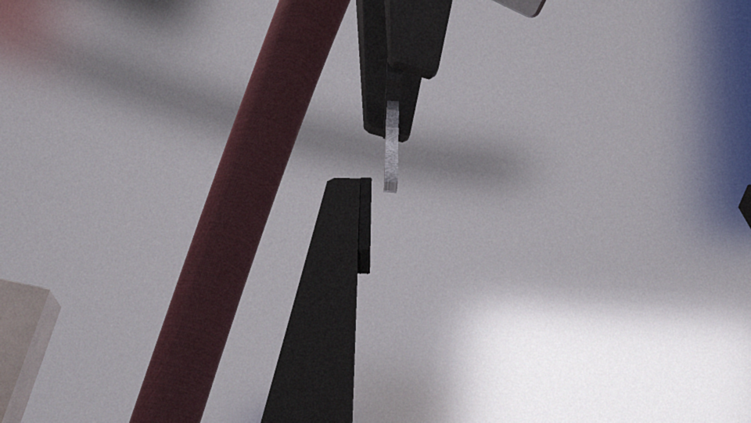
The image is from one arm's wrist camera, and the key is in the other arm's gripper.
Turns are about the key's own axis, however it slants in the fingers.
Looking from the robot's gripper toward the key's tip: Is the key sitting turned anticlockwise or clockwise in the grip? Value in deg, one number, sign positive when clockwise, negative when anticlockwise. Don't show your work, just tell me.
+14.6
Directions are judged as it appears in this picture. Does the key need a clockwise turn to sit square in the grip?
yes
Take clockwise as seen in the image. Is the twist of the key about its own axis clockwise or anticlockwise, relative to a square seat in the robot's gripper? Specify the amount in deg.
anticlockwise, 14.6°
